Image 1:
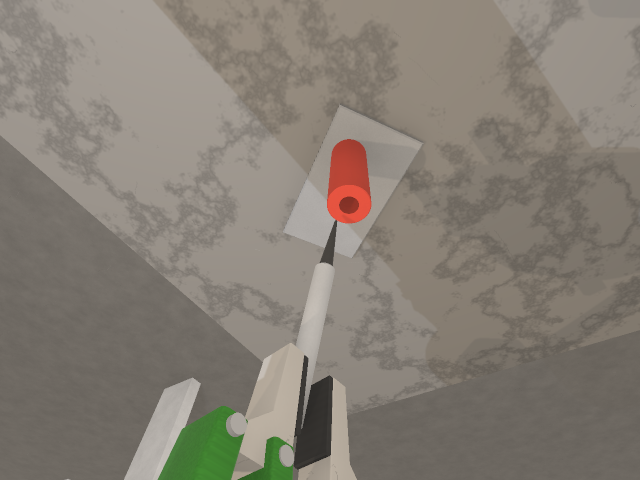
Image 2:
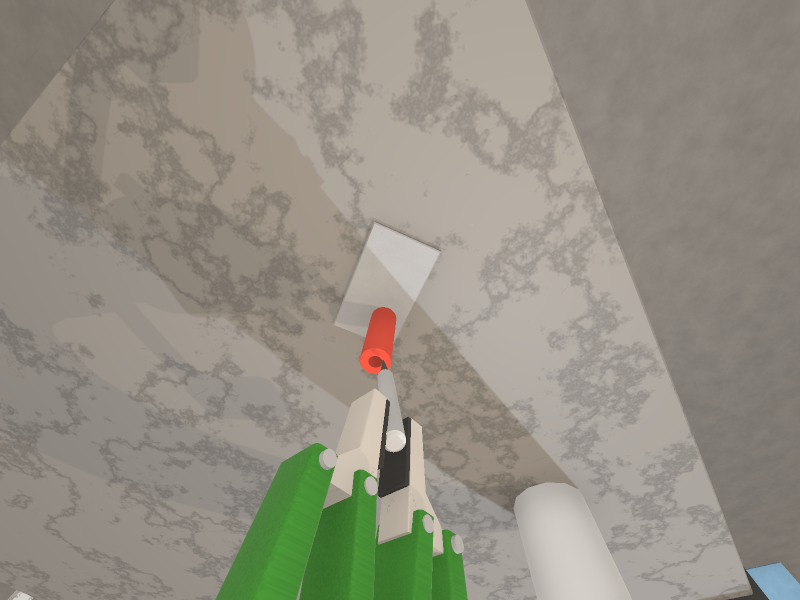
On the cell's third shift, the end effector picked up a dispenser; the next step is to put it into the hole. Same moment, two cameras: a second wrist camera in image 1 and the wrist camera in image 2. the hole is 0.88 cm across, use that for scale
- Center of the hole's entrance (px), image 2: (375, 361)
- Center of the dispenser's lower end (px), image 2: (383, 360)
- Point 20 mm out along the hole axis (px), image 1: (349, 230)
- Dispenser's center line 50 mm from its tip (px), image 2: (388, 398)
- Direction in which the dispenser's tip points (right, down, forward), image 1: [0.20, -0.79, 0.58]
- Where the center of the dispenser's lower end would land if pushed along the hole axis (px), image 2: (384, 355)
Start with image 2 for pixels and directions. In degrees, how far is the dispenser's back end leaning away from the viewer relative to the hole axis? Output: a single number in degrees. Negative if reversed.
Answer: -19
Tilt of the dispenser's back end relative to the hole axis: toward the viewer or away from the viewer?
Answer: Toward
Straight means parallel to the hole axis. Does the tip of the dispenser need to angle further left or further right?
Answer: Further right
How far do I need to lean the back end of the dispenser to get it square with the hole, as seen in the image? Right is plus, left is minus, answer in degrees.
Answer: -5°
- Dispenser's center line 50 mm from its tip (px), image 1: (311, 326)
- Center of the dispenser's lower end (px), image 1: (336, 221)
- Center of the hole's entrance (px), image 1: (349, 205)
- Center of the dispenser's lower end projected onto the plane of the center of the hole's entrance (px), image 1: (336, 214)
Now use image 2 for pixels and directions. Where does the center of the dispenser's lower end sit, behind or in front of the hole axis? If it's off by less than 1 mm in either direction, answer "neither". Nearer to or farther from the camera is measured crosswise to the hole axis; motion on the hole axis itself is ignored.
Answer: In front
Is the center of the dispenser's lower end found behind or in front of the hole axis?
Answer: In front
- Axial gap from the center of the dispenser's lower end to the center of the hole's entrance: 5.4 mm
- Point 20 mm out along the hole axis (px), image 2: (371, 383)
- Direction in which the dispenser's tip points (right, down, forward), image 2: [-0.10, -0.14, 0.99]
